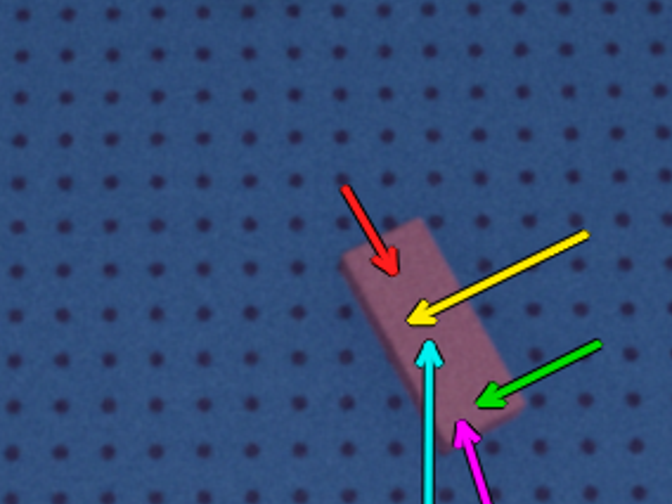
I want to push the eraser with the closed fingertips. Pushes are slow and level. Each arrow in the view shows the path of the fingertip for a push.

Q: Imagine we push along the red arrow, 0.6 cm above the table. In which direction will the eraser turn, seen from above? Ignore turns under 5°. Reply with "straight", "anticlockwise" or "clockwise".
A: straight
